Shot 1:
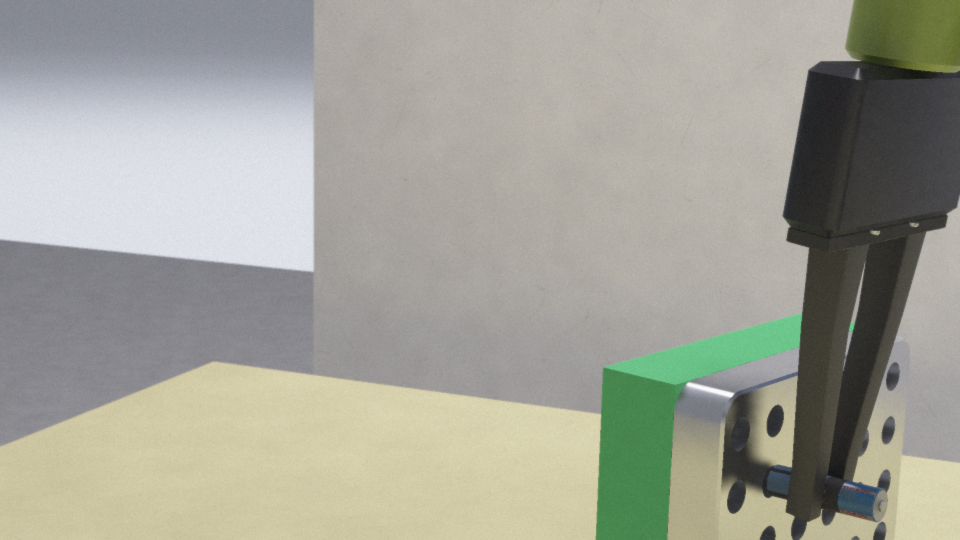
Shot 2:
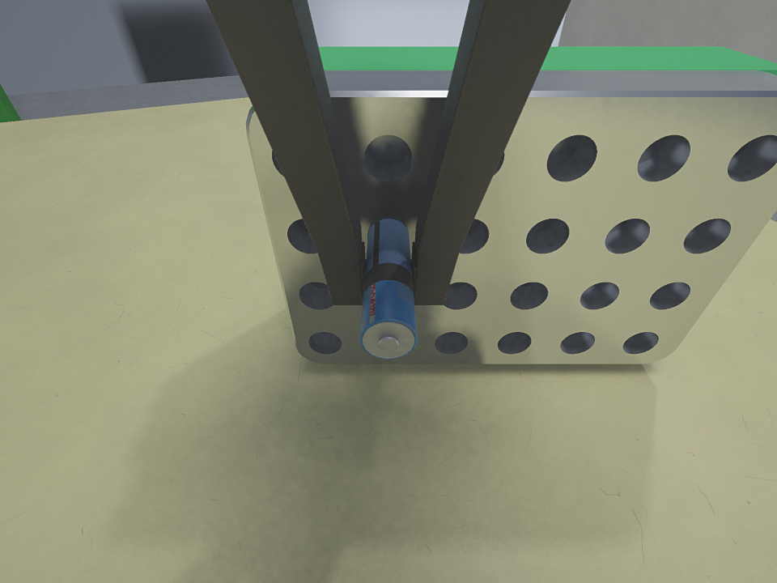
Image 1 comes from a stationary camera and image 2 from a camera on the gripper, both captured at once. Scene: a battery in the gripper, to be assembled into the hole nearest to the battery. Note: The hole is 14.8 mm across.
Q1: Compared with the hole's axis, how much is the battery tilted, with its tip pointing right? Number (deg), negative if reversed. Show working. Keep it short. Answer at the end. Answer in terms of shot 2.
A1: Tip at (388, 236)
50 mm back along its center line: (388, 341)
If it were straight, that would be at (388, 346)
The difference has a component of 0.0 px right
At about 4.0 px/mm, that's 0.0 / 4.0 = 0.0 mm
Its tail end leans asin(0.0 / 50) = 0° that way
Answer: 0
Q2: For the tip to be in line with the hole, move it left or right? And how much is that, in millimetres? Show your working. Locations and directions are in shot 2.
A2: Tip at (388, 236), hole at (388, 236)
Gap along the axis ≈ 1.8 mm
Pushed straight in, it lands at (388, 233)
Its miss has a component of 0.3 px right
Scale that way ≈ 2.85 px/mm
Offset = 0.3 / 2.85 = 0.1 mm
Answer: Left, 0.1 mm
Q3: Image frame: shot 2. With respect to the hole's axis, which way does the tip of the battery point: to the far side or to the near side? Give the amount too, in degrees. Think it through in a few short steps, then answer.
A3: Tip at (388, 236)
50 mm back along its center line: (388, 341)
If it were straight, that would be at (388, 346)
The difference has a component of 5.3 px to the near side
At about 2.67 px/mm, that's 5.3 / 2.67 = 2.0 mm
Its tail end leans asin(2.0 / 50) = 2° that way, so its tip points to the far side
Answer: Far side, 2°
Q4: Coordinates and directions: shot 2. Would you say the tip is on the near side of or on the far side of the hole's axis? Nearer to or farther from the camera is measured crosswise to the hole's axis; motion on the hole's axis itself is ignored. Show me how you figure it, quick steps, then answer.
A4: Shot 2: tip at (388, 236), hole at (388, 236)
Shot 1: tip at (774, 480), hole at (771, 481)
Let g be the gap along the axis, d the offset away from shot 2's camera, and s the offset to the right in shot 2
s ≈ 0.1 mm
In shot 2 it looks -0.1 mm out along the axis: 0.55 g + 0.84 d = -0.1
In shot 1 it looks 1.4 mm out along the axis: 0.88 g + 0.17 d + 0.44 s = 1.4
Solving: g = 1.8 mm, d = -1.3 mm
Answer: Near side
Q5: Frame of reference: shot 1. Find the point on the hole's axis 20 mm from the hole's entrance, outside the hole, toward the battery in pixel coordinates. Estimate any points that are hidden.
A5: (811, 493)
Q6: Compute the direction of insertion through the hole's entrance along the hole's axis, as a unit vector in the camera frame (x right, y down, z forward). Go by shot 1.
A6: [-0.73, -0.14, 0.67]
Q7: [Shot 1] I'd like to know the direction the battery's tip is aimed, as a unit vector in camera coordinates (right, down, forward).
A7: [-0.73, -0.10, 0.68]
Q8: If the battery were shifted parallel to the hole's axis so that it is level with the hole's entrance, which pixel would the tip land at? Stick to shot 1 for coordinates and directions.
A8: (771, 479)
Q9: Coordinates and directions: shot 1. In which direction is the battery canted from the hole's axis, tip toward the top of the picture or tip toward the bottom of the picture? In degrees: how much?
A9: Down, 2°
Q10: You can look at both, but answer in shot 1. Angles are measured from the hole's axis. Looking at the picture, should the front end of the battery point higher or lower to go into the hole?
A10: higher
